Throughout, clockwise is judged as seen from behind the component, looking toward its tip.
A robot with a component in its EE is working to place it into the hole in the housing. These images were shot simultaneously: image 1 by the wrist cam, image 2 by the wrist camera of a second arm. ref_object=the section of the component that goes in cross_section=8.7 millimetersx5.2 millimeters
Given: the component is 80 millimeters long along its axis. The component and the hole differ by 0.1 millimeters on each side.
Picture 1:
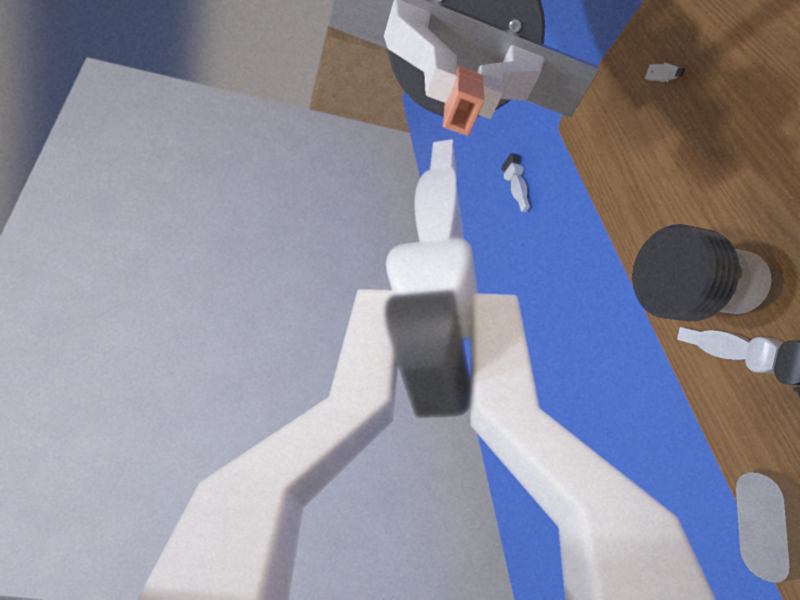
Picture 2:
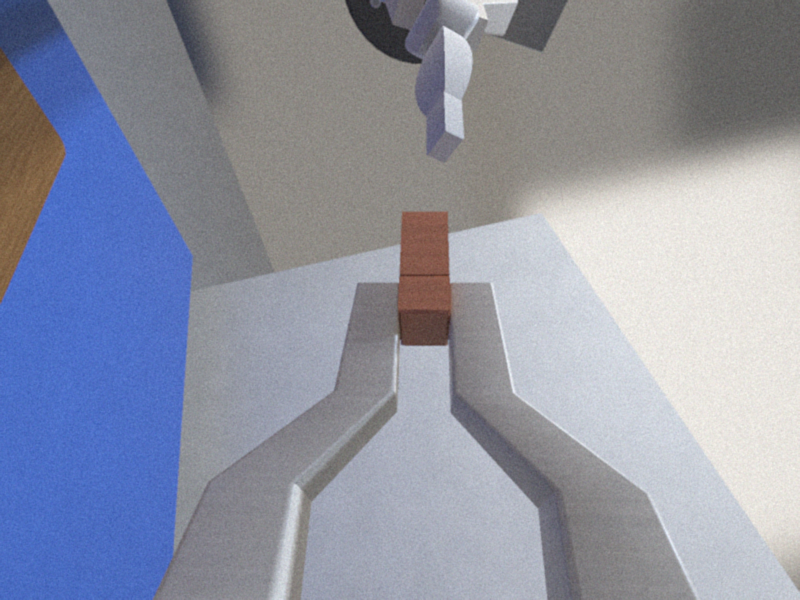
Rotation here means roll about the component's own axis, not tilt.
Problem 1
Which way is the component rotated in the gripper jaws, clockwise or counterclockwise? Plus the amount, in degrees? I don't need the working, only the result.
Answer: Counterclockwise, 11 degrees

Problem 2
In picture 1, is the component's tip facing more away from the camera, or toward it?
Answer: Away
